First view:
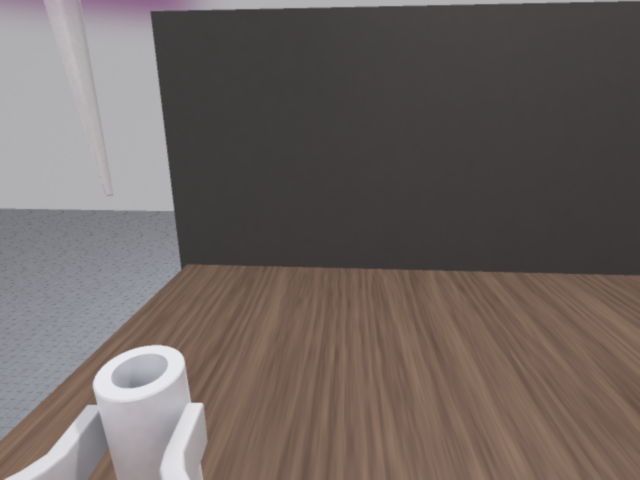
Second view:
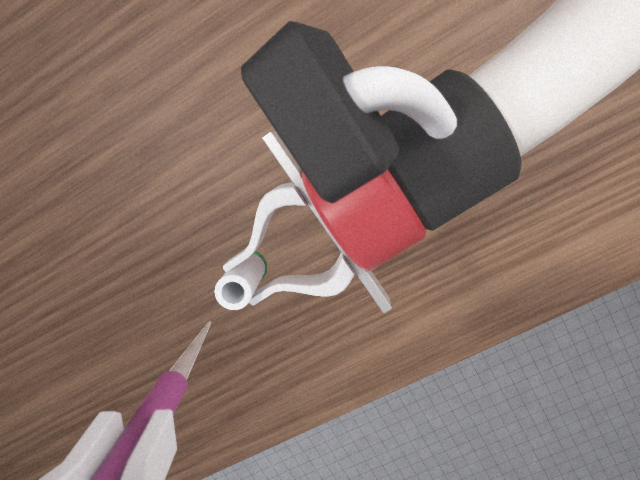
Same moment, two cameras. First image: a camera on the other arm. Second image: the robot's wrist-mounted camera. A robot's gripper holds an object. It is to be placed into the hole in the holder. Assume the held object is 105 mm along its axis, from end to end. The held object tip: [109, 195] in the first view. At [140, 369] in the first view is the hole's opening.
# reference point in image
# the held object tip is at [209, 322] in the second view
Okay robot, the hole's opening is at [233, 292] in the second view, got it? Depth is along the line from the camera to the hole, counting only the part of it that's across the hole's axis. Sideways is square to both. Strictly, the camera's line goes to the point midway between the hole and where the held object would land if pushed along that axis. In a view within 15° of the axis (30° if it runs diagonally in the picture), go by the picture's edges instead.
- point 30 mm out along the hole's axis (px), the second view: [219, 313]
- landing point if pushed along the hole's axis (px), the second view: [232, 289]
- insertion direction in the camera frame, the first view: [0.01, 0.94, 0.35]
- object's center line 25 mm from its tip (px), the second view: [194, 347]
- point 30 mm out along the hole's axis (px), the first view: [118, 263]
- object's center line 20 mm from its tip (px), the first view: [85, 95]
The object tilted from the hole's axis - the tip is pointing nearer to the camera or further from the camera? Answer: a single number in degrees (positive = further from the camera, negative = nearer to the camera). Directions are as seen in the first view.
2.4
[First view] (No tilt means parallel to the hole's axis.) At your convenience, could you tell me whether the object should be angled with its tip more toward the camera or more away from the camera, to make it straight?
Toward
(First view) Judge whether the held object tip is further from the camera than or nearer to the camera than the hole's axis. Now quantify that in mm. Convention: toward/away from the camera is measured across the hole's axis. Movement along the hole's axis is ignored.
1.9 mm nearer
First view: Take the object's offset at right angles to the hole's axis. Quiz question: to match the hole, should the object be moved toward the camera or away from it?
Away from it
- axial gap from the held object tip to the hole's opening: 46.2 mm
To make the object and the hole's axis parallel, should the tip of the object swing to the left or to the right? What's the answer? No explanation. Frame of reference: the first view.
left
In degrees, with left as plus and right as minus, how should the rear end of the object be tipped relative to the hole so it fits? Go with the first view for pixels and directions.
-2.0°
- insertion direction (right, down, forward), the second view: [0.02, -0.21, 0.98]
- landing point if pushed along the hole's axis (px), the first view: [145, 372]
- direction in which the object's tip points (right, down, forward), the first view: [0.02, 0.92, 0.40]
